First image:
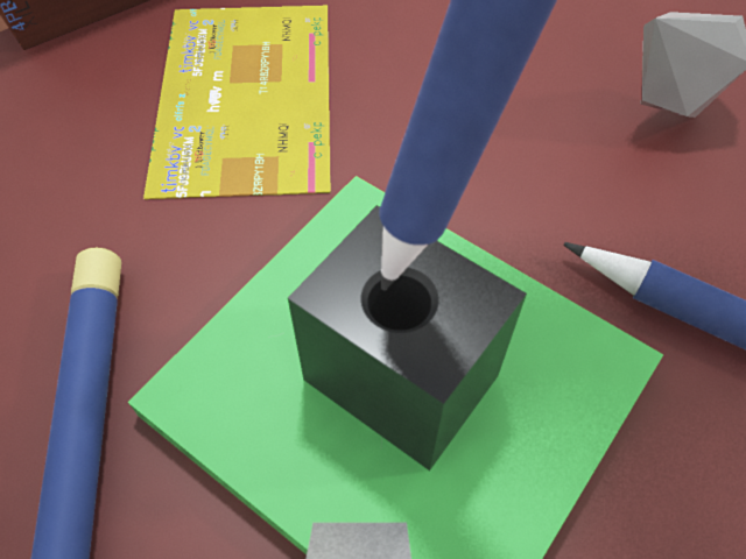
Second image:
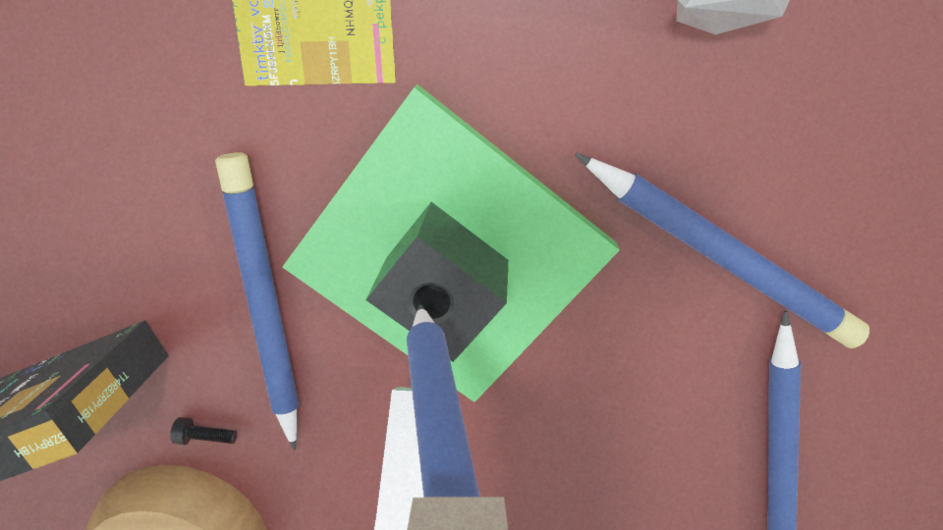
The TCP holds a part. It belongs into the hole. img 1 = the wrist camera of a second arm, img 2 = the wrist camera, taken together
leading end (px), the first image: [383, 287]
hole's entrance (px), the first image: [399, 298]
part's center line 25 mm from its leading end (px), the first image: [418, 205]
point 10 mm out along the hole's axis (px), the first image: [401, 269]
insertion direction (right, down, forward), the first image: [0.00, 0.54, 0.84]
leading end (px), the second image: [420, 306]
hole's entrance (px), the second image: [431, 303]
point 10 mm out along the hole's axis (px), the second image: [427, 317]
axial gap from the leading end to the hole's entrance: 3 mm
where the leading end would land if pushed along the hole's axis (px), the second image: [421, 302]
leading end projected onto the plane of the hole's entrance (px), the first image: [383, 296]
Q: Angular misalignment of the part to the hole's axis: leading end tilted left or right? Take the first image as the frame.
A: left
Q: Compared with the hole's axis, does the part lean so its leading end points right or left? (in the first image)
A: left
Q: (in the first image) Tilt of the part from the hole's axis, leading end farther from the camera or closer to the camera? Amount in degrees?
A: 1° closer
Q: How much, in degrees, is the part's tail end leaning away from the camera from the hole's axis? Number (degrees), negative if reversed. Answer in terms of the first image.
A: 1
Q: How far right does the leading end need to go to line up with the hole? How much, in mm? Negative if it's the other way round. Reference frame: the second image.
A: 3
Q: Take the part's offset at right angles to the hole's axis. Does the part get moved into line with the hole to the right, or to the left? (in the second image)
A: right
